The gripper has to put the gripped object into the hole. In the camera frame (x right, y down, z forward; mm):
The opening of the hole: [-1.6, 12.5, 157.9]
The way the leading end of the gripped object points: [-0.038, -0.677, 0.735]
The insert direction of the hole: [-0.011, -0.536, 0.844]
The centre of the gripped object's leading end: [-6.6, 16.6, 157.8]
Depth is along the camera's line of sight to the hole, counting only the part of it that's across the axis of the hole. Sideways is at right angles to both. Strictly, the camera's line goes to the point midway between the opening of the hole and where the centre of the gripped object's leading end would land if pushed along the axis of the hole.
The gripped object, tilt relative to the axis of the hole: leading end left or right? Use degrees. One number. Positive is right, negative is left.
-2
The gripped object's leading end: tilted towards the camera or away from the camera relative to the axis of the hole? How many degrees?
Towards, 10°
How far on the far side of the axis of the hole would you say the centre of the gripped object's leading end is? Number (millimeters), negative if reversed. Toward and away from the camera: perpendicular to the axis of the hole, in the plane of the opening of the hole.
3.5
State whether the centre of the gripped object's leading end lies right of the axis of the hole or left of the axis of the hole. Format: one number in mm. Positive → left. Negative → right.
4.9
